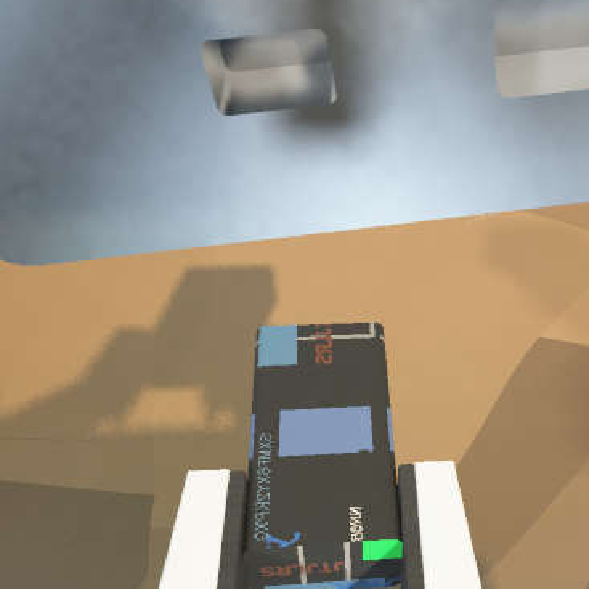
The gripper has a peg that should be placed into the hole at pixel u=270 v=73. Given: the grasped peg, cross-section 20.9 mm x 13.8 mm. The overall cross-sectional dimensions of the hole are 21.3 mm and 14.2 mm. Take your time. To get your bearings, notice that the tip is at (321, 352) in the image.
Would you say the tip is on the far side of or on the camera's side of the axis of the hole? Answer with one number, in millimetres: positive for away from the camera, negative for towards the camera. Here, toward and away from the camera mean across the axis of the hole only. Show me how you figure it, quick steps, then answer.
Tip at (321, 352), hole at (270, 73)
Gap along the axis ≈ 36.2 mm
Pushed straight in, it lands at (322, 219)
Its miss has a component of 140.9 px away from the camera
Scale that way ≈ 4.54 px/mm
Offset = 140.9 / 4.54 = 31.0 mm
So: 31.0

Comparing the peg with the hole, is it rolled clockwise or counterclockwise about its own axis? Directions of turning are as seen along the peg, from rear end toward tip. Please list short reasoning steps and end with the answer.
Across its tip, its midline runs from (259, 354) to (383, 349)
Matched to the hole, that would run from (260, 360) to (382, 344)
So it's rolled about 7° clockwise
So: Clockwise

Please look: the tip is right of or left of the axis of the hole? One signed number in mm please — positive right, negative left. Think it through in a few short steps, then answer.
Tip at (321, 352), hole at (270, 73)
Gap along the axis ≈ 36.2 mm
Pushed straight in, it lands at (322, 219)
Its miss has a component of 57.2 px right
Scale that way ≈ 5.44 px/mm
Offset = 57.2 / 5.44 = 10.5 mm
So: 10.5

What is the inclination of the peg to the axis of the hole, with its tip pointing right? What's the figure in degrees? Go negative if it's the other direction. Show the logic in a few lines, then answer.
Tip at (321, 352)
30 mm back along its center line: (324, 506)
If it were straight, that would be at (321, 505)
The difference has a component of 3.1 px right
At about 6.97 px/mm, that's 3.1 / 6.97 = 0.4 mm
Its rear end leans asin(0.4 / 30) = 1° that way, so its tip points left
So: -1

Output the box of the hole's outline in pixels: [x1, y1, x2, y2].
[197, 27, 338, 116]

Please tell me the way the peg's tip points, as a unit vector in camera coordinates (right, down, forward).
[-0.11, -0.72, 0.68]

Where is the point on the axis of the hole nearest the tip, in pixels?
(258, 201)

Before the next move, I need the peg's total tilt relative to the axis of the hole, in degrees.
1°
